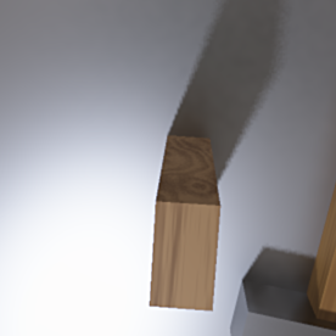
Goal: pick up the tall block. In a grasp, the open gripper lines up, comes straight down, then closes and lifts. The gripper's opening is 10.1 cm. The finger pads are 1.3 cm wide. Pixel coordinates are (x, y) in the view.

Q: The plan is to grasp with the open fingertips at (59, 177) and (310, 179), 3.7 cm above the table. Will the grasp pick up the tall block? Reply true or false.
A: true
